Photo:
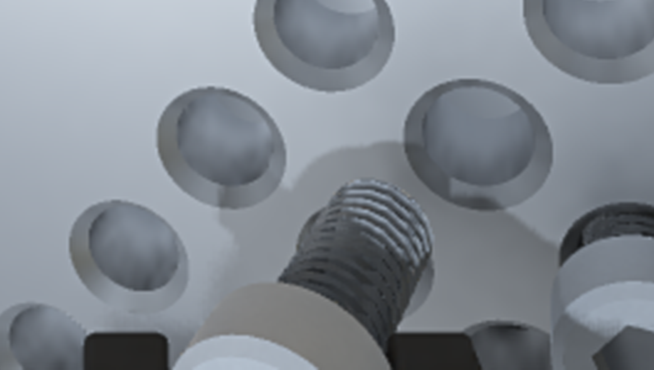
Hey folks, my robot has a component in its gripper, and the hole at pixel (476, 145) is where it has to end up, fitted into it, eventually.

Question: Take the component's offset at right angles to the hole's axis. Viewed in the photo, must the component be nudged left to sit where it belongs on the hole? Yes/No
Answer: No
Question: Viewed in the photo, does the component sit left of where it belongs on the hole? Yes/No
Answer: Yes
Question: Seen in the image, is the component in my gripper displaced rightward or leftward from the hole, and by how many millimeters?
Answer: Leftward, 8.8 mm
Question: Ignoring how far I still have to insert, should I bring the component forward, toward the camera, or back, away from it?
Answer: I should bring it forward.
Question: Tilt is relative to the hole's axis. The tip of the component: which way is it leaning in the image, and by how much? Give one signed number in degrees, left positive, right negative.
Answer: -9°
